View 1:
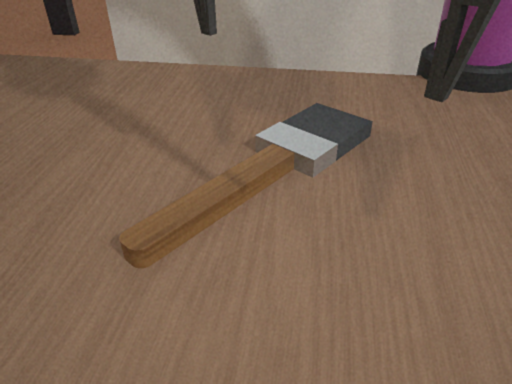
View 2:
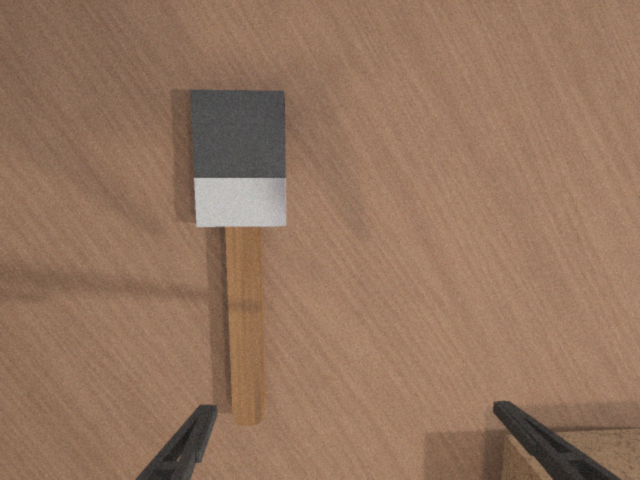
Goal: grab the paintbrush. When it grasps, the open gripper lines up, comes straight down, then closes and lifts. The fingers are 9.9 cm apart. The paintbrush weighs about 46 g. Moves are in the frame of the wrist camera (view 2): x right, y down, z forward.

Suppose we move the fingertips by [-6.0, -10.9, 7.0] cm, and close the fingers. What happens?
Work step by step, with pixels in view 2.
Open fingertips: [142, 147] and [326, 152]
Their height above the table: 0.7 cm
Way in: clear.
The fingers overlap it by 0.5 cm from their tips.
Width at the pads: 4.7 cm
Once gripped, the pads press on it head-on.
Weight: about 46 g
Center of mass: [243, 230], 4.4 cm horizontally from the middle of where it's gripped
The pads can hold that.
Answer: It's held firmly, and lifts cleanly.
